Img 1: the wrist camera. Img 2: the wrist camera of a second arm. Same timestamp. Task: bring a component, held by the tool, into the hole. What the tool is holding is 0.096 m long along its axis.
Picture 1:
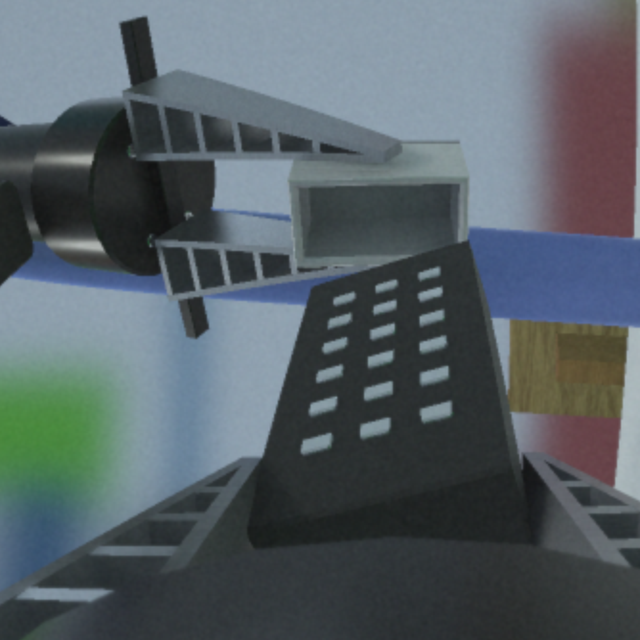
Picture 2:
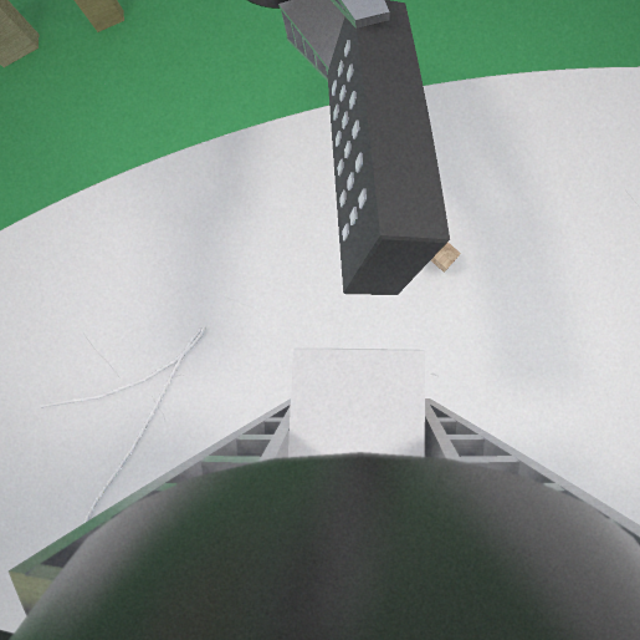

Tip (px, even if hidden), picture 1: [400, 294]
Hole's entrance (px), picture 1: [379, 222]
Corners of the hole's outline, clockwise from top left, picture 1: [297, 189], [459, 185], [458, 256], [303, 259]
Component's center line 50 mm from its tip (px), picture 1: [397, 393]
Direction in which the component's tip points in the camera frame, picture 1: [0.04, -0.58, 0.81]
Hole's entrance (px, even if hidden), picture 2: [364, 373]
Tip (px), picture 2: [391, 271]
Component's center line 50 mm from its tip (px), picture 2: [375, 129]
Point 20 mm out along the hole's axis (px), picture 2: [366, 299]
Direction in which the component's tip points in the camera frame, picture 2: [0.08, 0.99, -0.13]
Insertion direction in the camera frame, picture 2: [-0.03, 0.99, -0.16]
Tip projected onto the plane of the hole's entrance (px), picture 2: [389, 377]
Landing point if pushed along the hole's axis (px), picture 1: [398, 243]
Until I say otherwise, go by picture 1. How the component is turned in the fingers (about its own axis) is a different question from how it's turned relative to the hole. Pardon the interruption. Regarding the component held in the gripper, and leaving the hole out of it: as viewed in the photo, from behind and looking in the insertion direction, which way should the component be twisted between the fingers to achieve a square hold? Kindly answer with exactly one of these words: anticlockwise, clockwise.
clockwise
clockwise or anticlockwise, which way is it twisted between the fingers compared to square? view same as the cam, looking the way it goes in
anticlockwise
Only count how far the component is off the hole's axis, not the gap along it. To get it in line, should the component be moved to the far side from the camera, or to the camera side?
To the camera side, 6.5 mm.
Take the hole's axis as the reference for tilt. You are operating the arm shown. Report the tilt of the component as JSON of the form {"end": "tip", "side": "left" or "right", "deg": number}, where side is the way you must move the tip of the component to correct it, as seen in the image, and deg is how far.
{"end": "tip", "side": "left", "deg": 1.9}
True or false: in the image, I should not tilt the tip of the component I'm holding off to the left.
False
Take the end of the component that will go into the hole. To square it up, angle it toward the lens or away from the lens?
Toward the lens
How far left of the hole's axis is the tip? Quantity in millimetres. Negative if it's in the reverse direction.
-5.1
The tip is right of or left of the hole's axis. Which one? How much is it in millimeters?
Right, 5.1 mm
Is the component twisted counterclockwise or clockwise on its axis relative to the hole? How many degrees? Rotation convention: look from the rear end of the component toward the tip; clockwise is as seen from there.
Counterclockwise, 17.4°
